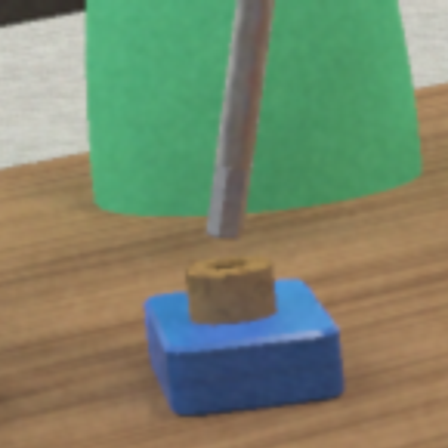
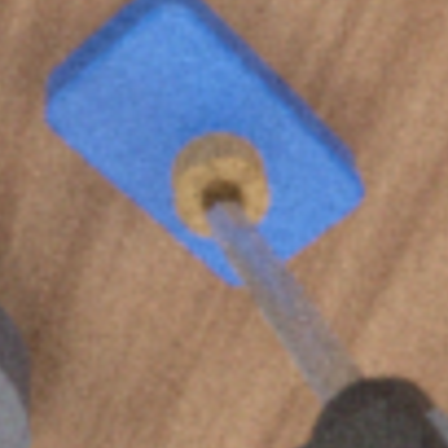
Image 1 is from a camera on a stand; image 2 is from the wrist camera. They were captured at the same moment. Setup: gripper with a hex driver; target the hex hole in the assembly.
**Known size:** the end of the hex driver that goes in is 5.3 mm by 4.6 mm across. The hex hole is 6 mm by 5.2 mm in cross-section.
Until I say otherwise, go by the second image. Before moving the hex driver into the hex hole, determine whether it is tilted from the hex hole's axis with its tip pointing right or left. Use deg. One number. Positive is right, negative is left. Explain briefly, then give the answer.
Tip at [224, 217]
30 mm back along its center line: [295, 319]
If it were straight, that would be at [247, 362]
The difference has a component of 53.3 px right
At about 9.19 px/mm, that's 53.3 / 9.19 = 5.8 mm
Its tail end leans asin(5.8 / 30) = 11° that way, so its tip points left
=> -11
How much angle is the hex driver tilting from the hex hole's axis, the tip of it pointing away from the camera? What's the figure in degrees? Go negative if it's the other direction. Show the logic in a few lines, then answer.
Tip at [224, 217]
30 mm back along its center line: [295, 319]
If it were straight, that would be at [247, 362]
The difference has a component of 30.3 px closer to the camera
At about 7.25 px/mm, that's 30.3 / 7.25 = 4.2 mm
Its tail end leans asin(4.2 / 30) = 8° that way, so its tip points farther from the camera
=> 8
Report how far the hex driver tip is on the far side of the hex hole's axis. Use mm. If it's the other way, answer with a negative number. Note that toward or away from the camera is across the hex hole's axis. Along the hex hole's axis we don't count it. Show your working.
The second image: tip at [224, 217], hex hole at [222, 200]
The first image: tip at [224, 237], hex hole at [228, 264]
Let g be the gap along the axis, d the offset away from the second image's camera, and s the offset to the right in the second image
s ≈ -0.2 mm
In the second image it looks 2.2 mm out along the axis: 0.53 g + 0.85 d = 2.2
In the first image it looks 3.8 mm out along the axis: 0.98 g - 0.16 d - 0.08 s = 3.8
Solving: g = 3.9 mm, d = 0.2 mm
=> 0.2
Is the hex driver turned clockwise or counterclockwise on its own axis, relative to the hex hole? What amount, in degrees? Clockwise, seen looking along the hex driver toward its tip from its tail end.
Unclear from this view: probably between 18 degrees clockwise and 12 degrees counterclockwise. I'd look again from closer, or from another side.
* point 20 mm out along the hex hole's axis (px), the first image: [213, 122]
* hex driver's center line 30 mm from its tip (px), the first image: [253, 21]
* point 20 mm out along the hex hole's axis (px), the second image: [237, 288]
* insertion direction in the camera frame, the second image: [-0.08, -0.70, 0.71]
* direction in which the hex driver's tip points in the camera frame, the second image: [-0.25, -0.55, 0.79]
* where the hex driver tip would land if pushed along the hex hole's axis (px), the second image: [221, 201]
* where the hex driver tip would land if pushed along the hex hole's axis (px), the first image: [226, 264]
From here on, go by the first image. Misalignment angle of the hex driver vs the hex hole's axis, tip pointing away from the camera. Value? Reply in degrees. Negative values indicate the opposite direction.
-2
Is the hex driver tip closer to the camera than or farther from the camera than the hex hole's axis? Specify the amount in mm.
0.0 mm
